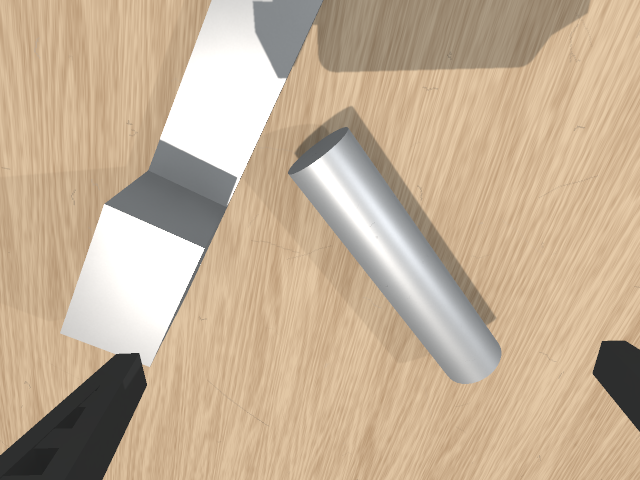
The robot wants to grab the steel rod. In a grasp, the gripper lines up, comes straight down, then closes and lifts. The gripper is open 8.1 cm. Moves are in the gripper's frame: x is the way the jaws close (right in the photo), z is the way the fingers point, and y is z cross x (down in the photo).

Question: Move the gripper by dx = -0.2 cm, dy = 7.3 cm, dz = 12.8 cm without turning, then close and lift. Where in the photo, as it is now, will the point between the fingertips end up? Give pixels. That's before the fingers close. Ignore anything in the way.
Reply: (335, 308)

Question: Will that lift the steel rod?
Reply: No.

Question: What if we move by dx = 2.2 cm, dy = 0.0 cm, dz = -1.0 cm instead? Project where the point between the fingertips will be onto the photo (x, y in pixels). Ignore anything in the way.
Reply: (516, 404)

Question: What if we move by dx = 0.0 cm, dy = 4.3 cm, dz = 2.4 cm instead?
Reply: (355, 430)
